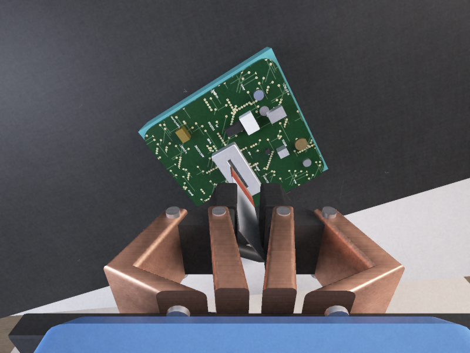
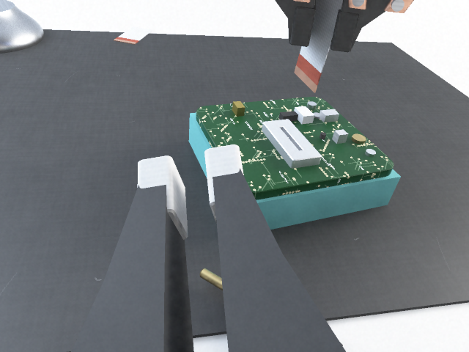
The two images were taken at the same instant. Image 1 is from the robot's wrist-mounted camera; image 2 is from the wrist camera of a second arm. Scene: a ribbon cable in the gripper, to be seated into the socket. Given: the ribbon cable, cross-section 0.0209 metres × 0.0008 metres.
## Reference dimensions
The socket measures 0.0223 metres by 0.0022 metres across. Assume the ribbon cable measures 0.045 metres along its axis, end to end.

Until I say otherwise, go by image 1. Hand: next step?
Tilt the ribbon cable's back end 4° to the left, pivoting on its tip. Shift the ribbon cable 2 mm to the left and 10 mm further from the camera. Then slide it straight in.

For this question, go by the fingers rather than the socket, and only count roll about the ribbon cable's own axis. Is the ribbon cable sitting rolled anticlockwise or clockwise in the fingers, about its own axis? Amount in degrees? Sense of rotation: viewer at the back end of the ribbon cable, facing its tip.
anticlockwise, 30°

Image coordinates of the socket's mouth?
(238, 174)

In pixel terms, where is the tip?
(241, 181)

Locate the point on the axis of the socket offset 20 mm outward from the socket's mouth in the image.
(239, 192)

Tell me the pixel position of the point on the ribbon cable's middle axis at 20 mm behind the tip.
(246, 205)

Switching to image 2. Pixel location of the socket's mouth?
(290, 137)

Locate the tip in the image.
(304, 82)

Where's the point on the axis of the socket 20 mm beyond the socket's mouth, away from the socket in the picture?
(298, 102)

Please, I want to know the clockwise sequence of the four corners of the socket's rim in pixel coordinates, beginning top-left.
(279, 126), (283, 126), (303, 149), (299, 150)

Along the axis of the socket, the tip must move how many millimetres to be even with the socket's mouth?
26 mm

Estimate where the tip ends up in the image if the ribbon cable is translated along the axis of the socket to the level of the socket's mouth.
(293, 128)

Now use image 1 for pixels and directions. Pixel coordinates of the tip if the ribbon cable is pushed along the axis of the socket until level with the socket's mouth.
(239, 159)

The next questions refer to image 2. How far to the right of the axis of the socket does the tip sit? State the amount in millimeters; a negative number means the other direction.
0
